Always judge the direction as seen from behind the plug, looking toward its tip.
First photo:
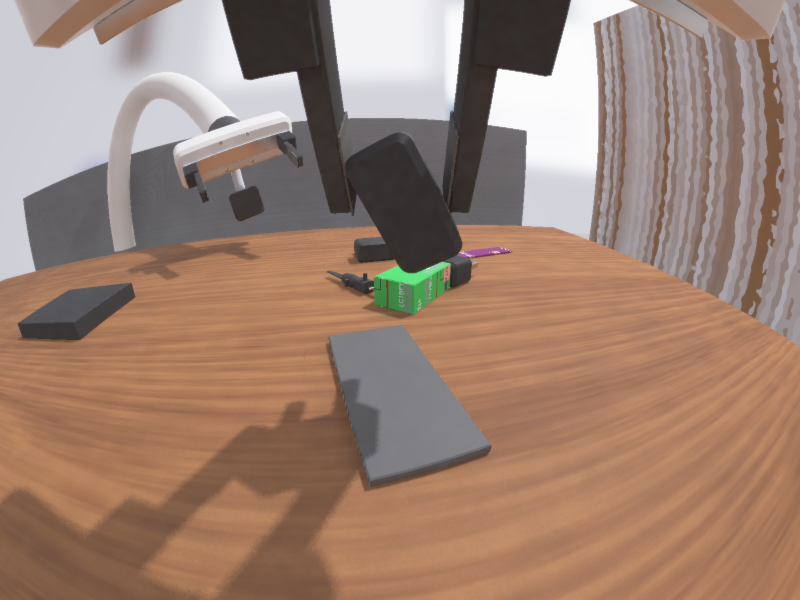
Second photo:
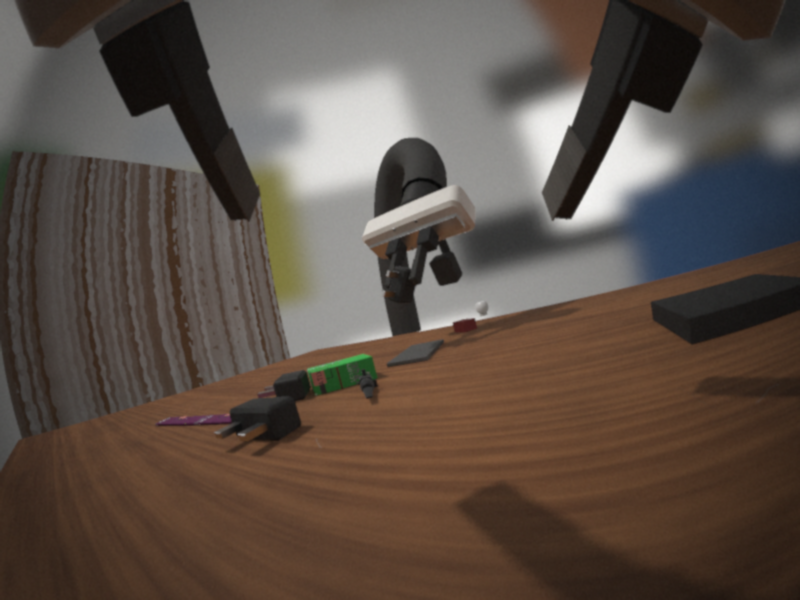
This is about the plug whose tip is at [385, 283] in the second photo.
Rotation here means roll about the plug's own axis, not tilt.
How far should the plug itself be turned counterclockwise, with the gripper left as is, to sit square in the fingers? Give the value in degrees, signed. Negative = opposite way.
-27
